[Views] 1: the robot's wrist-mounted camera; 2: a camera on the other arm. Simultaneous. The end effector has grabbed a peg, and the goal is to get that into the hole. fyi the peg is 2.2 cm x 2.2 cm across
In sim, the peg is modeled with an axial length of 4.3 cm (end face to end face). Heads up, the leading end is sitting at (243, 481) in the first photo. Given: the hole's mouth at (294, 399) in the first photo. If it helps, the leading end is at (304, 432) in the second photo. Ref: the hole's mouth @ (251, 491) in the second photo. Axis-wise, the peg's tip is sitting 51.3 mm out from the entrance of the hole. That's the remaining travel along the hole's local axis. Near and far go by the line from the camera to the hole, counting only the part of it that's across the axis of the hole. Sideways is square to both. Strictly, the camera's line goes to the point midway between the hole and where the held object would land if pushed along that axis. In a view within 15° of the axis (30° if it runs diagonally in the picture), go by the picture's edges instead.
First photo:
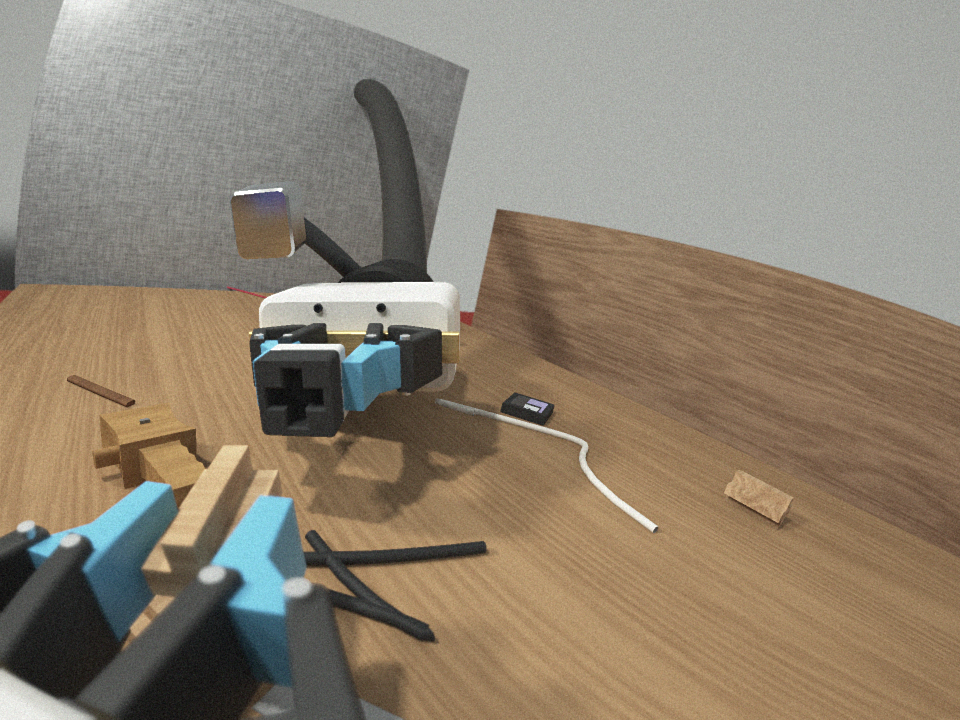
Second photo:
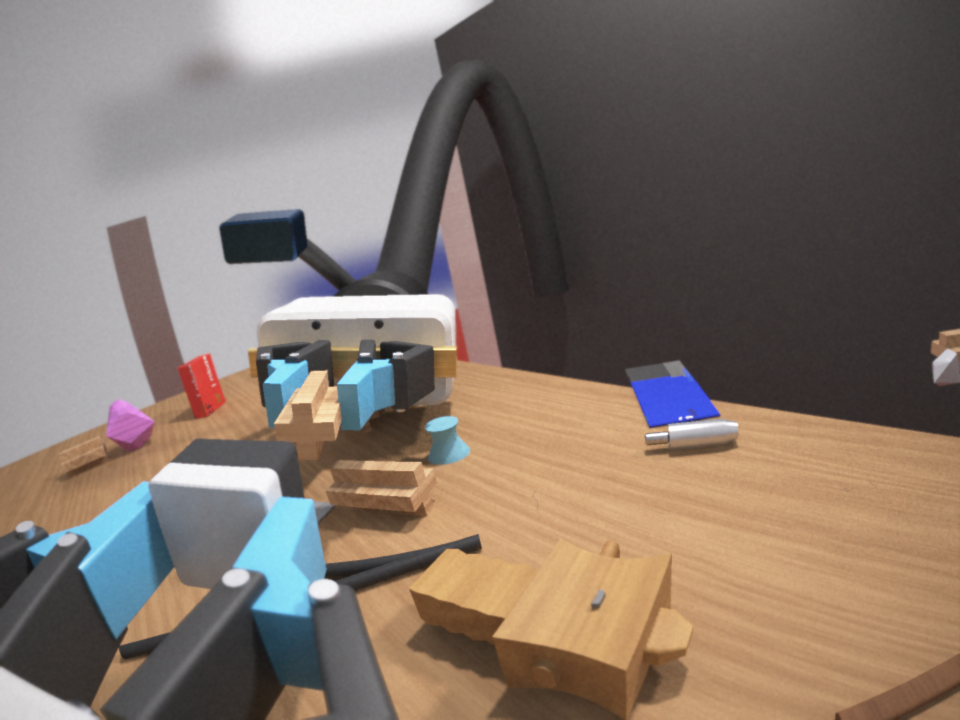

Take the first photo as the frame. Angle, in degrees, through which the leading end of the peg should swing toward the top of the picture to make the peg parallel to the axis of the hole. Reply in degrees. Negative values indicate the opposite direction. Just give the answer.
-1
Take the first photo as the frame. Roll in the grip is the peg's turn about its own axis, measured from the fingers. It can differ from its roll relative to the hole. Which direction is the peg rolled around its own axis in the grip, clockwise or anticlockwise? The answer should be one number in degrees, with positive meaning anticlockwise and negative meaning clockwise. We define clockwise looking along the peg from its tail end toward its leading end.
0
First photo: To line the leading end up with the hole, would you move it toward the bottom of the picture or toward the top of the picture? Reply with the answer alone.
Up
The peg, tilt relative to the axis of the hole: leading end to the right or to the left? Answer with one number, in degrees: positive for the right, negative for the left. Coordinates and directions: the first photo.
-6
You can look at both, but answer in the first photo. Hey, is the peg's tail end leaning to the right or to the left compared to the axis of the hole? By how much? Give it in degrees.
Right, 6°
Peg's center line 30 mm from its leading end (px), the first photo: (209, 547)
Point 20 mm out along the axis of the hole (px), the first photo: (275, 420)
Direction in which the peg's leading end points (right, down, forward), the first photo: [-0.16, -0.29, 0.95]
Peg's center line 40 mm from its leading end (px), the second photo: (320, 397)
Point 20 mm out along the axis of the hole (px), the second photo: (275, 457)
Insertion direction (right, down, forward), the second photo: [0.06, 0.26, -0.96]
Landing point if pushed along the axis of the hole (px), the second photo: (254, 508)
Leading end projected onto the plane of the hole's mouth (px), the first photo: (296, 413)
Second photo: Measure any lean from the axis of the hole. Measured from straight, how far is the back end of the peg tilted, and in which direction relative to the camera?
5°, away from the camera
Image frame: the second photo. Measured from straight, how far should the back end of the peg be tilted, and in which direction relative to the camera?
5°, toward the camera
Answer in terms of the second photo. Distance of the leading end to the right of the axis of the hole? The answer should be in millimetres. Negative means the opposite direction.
3.1
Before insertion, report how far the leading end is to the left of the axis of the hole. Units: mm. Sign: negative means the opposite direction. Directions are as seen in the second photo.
-3.1
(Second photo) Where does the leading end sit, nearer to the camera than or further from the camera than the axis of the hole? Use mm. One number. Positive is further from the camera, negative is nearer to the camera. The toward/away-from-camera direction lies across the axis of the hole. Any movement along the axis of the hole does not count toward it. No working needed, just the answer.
4.4
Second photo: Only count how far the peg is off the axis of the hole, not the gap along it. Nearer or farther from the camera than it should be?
farther
